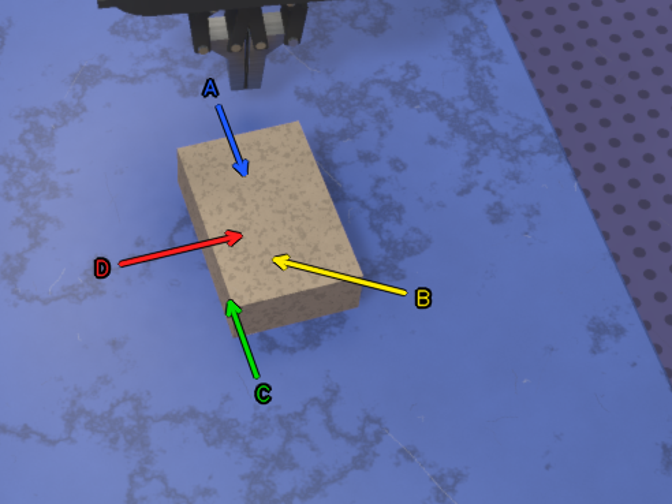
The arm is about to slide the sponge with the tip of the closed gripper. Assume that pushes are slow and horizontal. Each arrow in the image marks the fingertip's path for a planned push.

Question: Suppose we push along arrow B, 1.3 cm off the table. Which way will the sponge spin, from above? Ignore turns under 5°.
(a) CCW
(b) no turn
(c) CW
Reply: c
